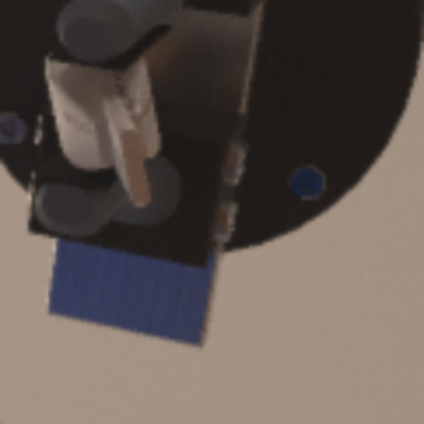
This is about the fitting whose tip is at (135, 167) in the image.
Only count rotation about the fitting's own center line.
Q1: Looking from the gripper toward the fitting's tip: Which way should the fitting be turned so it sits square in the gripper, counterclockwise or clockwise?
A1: Counterclockwise

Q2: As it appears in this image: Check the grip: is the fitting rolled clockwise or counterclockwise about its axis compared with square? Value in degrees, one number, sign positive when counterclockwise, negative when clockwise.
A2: 19

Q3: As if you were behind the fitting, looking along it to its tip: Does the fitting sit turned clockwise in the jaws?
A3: Yes

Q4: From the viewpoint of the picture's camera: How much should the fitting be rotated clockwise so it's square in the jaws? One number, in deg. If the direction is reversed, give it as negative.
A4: 19
